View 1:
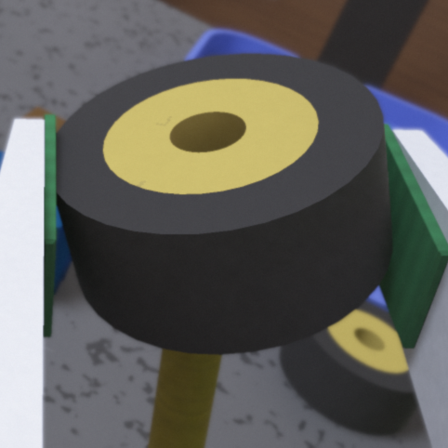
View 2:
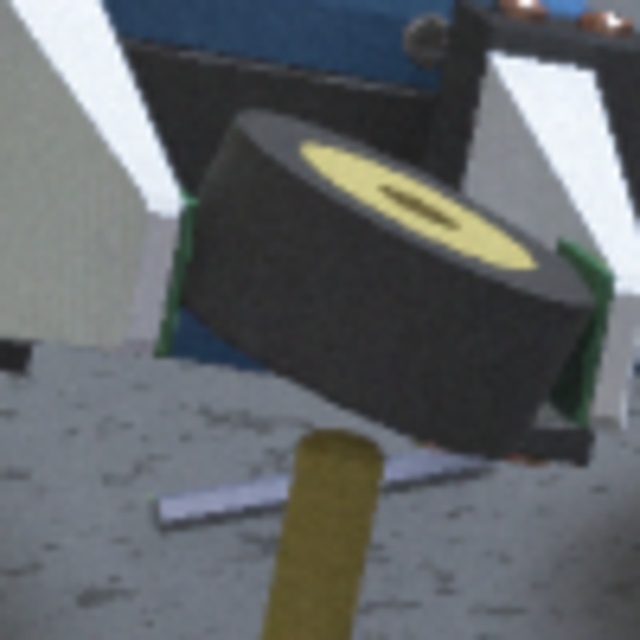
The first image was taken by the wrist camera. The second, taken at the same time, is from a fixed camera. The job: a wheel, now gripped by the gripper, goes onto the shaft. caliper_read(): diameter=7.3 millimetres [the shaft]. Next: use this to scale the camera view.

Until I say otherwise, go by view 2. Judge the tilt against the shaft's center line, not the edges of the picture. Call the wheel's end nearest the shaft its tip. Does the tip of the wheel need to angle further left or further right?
Further right

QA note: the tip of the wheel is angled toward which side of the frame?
Left

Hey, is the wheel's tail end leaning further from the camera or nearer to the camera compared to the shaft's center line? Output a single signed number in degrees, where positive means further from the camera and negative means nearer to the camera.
2

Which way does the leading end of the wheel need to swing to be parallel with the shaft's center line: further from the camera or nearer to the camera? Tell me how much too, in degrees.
further, 2 deg

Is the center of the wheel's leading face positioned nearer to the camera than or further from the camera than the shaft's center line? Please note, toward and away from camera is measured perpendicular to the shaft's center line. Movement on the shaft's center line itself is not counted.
further

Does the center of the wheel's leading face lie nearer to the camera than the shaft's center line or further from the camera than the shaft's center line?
further

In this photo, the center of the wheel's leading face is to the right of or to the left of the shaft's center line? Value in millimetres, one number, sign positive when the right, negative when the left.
-1.7

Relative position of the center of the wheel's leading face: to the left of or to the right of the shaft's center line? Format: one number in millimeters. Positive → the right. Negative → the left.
-1.7
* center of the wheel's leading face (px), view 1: (228, 248)
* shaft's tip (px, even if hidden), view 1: (209, 246)
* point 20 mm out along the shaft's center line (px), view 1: (234, 93)
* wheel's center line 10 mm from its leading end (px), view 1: (214, 171)
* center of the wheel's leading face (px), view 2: (337, 366)
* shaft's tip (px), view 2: (344, 437)
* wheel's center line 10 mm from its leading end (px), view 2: (392, 258)
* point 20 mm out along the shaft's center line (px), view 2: (390, 200)
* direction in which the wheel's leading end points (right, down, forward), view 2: [-0.46, 0.86, 0.21]
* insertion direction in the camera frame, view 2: [-0.20, 0.94, 0.27]
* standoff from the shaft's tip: 4.4 mm
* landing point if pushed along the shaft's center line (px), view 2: (327, 417)
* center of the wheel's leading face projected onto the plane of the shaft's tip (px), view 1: (222, 280)

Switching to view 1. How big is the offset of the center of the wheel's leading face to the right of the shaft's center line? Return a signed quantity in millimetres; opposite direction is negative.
2.1

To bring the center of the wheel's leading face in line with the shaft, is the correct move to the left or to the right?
left
